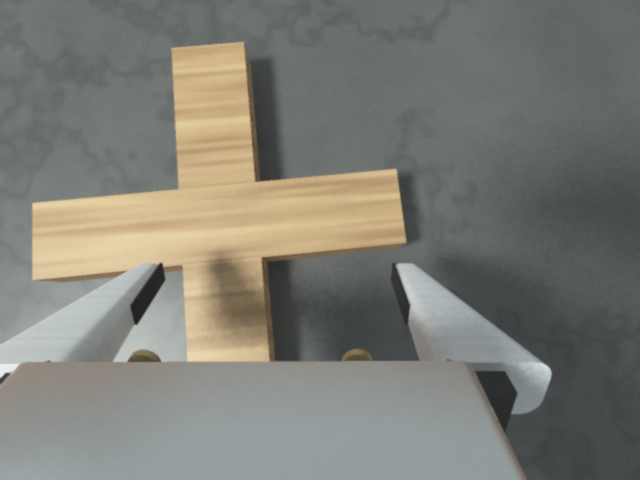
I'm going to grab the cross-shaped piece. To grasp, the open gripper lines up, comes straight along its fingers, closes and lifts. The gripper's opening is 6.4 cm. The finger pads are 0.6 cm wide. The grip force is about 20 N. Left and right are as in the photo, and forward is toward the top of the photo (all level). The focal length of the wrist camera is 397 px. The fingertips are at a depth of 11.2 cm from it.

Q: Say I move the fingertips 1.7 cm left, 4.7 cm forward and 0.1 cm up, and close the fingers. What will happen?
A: The fingers miss it, and close on air.

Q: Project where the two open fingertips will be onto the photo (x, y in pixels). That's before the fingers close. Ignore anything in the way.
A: (114, 111) and (330, 113)

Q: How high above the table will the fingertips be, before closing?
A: 4.1 cm

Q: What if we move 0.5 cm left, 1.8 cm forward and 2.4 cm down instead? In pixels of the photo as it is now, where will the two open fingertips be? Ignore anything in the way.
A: (178, 223) and (362, 223)
